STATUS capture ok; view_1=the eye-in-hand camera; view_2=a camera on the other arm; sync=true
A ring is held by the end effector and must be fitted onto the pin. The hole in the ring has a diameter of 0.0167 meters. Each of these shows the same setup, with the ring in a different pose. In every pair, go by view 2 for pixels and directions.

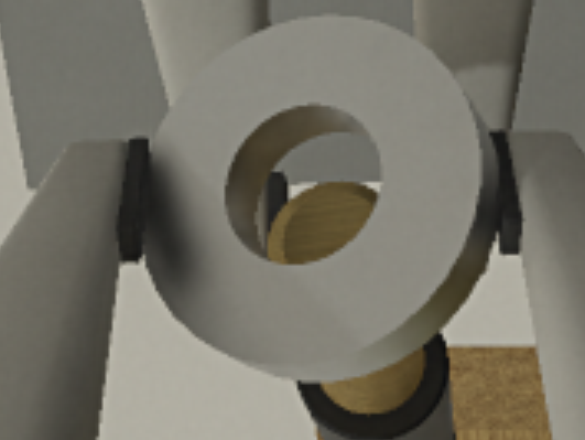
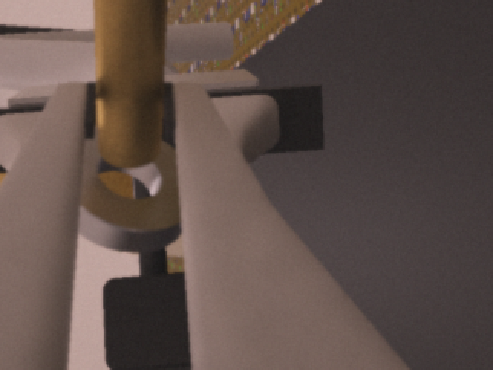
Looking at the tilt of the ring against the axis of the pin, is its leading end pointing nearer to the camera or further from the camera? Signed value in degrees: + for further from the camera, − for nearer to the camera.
-1
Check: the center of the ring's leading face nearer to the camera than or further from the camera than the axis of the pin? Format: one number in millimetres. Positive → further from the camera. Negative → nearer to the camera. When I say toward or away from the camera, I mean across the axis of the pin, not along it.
-2.0
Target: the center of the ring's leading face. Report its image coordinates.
[129, 173]

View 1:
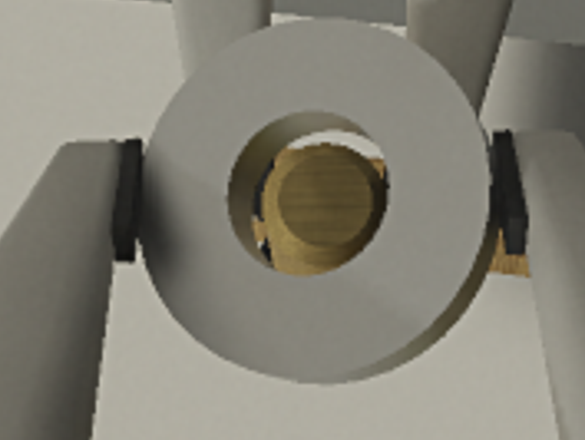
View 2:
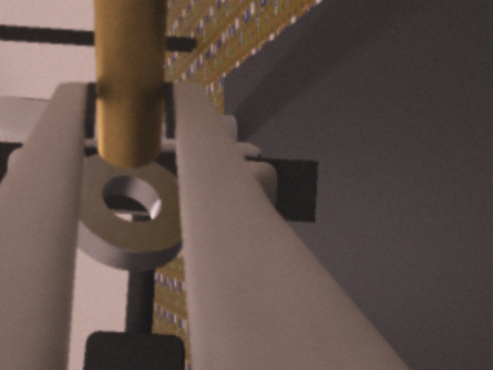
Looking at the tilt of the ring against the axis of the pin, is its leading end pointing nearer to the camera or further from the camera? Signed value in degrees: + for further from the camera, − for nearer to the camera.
-1
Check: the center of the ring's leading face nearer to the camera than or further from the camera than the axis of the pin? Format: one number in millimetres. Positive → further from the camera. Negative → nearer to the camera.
5.4
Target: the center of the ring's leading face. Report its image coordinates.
[131, 198]

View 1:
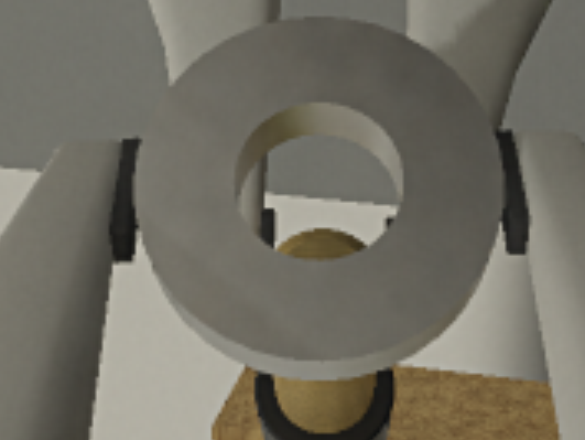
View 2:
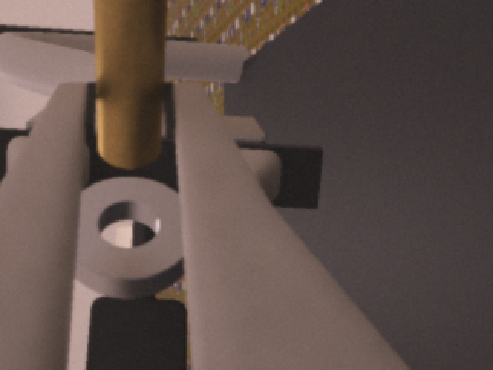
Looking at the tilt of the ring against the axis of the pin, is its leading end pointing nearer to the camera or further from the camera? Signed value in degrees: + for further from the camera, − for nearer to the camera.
0
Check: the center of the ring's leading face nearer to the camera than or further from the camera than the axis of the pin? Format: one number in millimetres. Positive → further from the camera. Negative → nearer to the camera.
-0.1
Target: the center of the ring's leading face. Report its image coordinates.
[128, 223]

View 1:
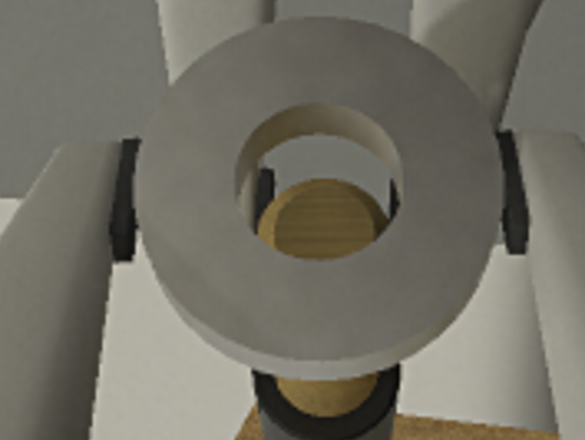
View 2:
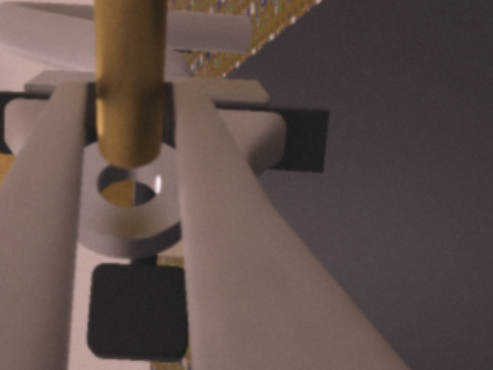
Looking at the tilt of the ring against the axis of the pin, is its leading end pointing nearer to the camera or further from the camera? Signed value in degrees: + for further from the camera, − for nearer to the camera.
-2
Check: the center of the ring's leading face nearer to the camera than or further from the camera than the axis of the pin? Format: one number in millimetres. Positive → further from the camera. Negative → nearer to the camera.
2.0
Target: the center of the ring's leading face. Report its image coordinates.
[128, 182]

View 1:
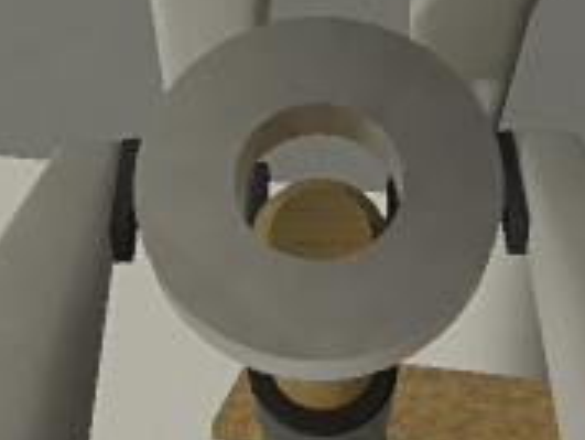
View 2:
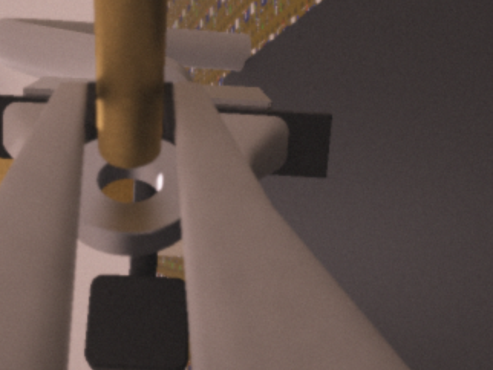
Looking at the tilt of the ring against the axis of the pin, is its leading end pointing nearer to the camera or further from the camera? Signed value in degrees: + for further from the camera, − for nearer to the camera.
0
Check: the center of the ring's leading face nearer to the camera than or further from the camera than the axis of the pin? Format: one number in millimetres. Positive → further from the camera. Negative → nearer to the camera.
0.0
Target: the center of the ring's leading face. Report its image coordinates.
[129, 178]
